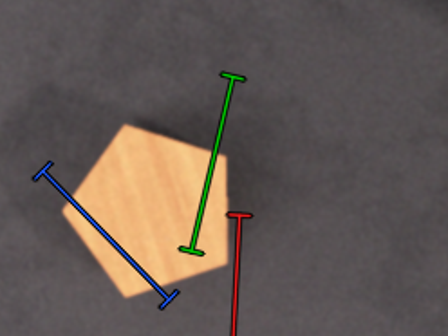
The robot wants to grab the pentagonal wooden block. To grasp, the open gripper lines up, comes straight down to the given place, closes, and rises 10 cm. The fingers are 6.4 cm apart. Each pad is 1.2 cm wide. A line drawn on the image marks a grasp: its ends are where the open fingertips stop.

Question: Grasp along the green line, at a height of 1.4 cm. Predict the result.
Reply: A finger hits the pentagonal wooden block on the way in.
